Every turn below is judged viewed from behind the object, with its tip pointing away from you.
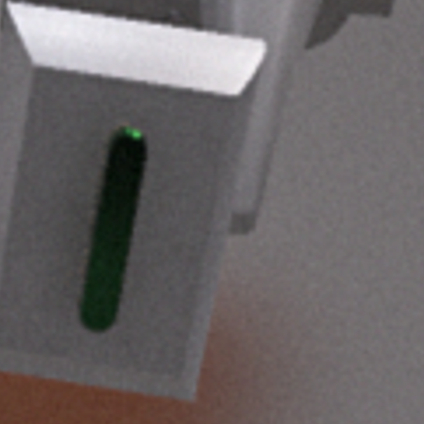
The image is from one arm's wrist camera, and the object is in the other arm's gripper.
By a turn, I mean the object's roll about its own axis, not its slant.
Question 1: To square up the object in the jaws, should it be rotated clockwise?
Yes
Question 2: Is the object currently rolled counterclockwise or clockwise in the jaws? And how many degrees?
Counterclockwise, 4 degrees
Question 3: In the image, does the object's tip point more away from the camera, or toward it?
Toward
